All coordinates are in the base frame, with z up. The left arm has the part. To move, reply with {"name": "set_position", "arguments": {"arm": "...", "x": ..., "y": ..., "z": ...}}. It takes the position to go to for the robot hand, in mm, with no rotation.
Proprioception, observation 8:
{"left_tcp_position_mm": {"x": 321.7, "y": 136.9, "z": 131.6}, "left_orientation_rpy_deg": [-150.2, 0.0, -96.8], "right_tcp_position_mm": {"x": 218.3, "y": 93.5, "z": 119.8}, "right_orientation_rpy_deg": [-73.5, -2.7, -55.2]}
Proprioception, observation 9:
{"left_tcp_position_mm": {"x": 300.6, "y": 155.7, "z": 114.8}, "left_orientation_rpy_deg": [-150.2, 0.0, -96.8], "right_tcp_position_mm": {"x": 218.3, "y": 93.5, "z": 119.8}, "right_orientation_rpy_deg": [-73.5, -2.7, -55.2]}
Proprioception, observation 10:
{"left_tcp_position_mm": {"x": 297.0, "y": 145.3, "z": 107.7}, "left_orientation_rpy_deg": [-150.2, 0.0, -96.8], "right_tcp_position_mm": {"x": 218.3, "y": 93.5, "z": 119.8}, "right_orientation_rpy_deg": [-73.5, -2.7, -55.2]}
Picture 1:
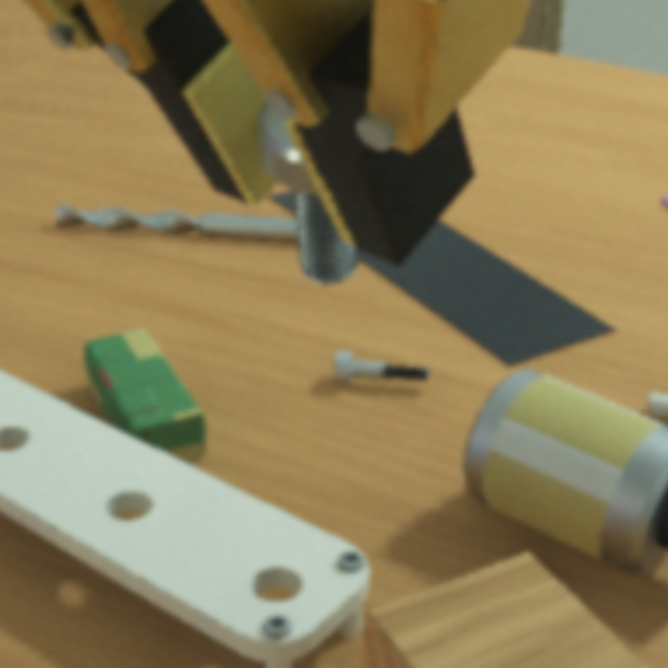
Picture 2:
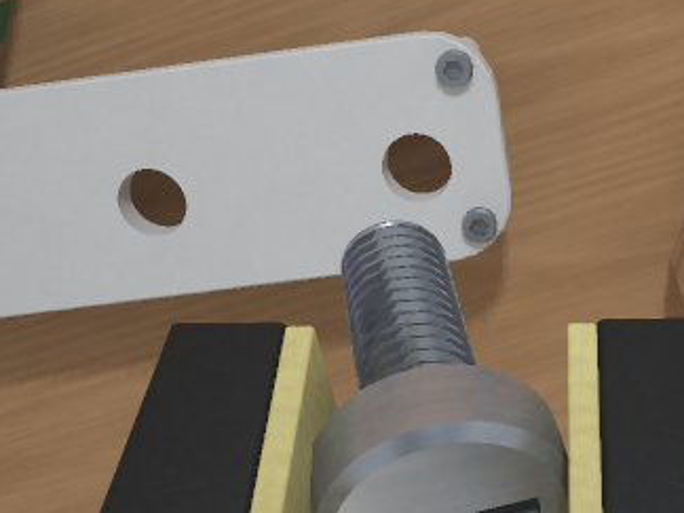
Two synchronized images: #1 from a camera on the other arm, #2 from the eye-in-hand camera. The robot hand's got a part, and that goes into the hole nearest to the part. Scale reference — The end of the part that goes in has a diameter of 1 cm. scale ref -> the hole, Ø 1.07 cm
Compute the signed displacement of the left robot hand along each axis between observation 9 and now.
{"x": -3.6, "y": -10.4, "z": -7.1}
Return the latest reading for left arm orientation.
[-150.2, 0.0, -96.8]
